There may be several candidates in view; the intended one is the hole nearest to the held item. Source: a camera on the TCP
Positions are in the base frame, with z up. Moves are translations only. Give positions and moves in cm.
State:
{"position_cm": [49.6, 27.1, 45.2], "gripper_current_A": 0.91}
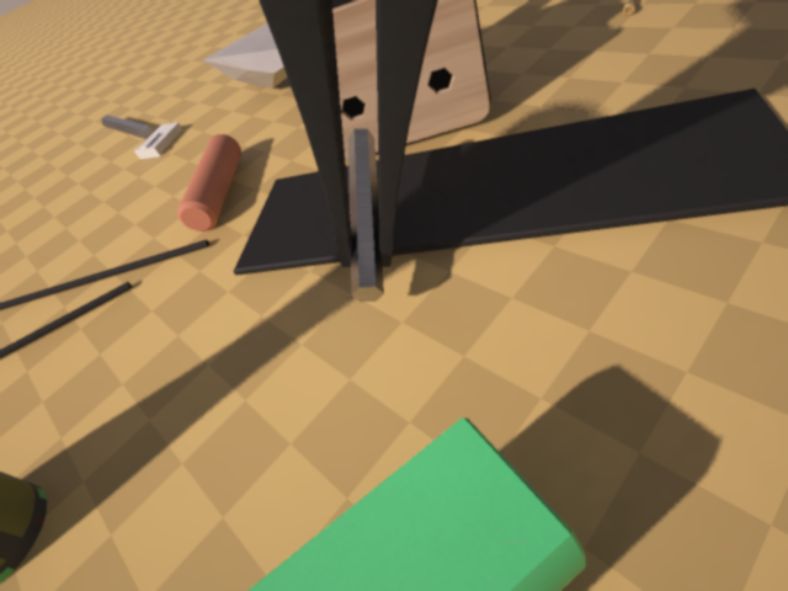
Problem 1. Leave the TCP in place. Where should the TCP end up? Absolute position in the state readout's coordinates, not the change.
[49.6, 27.1, 45.2]
